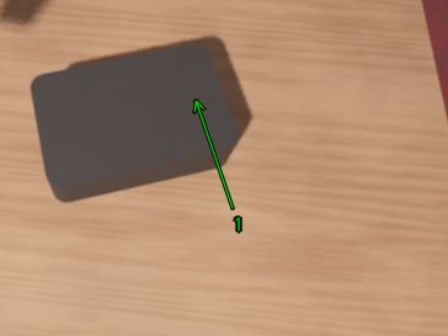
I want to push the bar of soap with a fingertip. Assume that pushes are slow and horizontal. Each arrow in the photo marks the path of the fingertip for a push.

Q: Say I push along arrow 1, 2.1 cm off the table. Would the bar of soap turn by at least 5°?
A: Yes.
